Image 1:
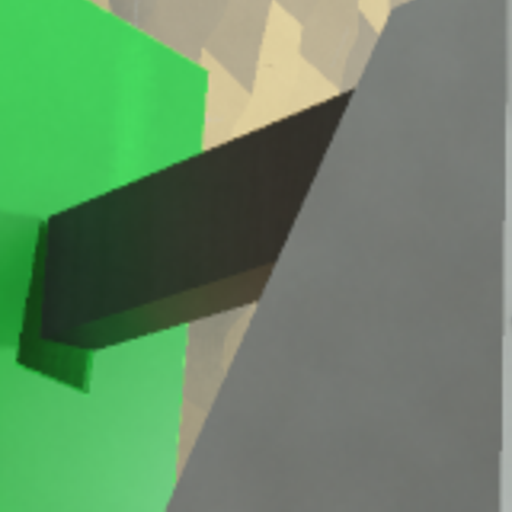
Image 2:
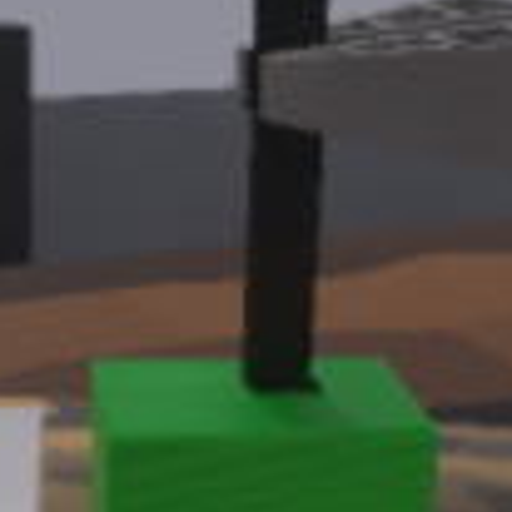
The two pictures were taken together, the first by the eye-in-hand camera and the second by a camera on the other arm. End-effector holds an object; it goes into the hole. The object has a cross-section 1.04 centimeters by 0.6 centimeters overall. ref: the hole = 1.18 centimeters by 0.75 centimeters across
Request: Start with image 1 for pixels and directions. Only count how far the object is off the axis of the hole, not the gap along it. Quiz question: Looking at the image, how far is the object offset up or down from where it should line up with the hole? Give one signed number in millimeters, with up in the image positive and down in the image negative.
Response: +1.6 mm
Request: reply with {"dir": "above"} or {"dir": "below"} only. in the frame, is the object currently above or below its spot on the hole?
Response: {"dir": "above"}
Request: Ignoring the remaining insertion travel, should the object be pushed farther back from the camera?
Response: No.
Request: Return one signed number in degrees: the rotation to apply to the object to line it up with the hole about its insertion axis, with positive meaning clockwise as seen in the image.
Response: 7
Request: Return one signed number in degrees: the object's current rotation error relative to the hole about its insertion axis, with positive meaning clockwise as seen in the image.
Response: -7
